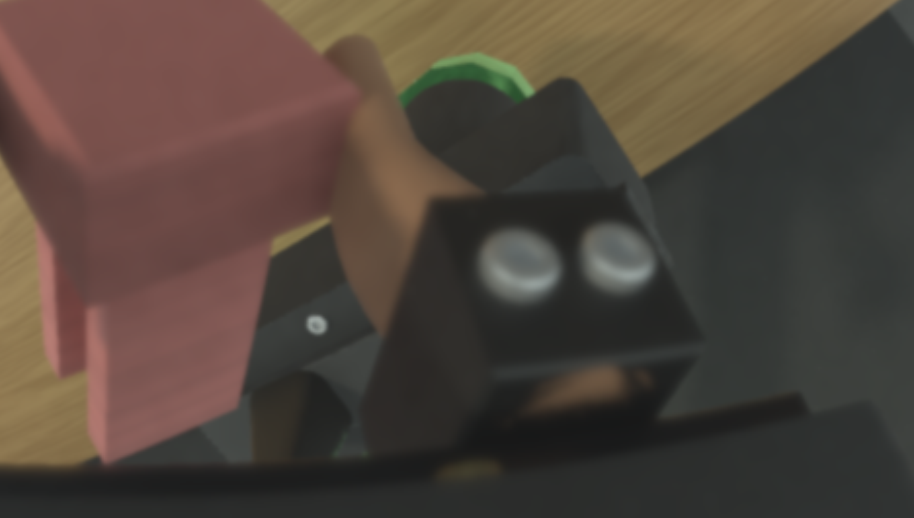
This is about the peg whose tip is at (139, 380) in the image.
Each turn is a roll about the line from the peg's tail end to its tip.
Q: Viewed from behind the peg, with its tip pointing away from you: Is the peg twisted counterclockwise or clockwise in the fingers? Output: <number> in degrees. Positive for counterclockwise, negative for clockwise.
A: 25.6

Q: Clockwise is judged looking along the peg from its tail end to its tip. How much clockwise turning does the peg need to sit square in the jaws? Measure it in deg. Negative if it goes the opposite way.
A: 25.6

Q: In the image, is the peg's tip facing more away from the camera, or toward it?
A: away

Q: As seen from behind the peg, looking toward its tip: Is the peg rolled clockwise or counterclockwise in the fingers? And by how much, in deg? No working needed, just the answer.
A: counterclockwise, 25.6°

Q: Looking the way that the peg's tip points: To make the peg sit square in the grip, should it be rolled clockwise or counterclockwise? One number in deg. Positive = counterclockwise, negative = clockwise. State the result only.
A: -25.6
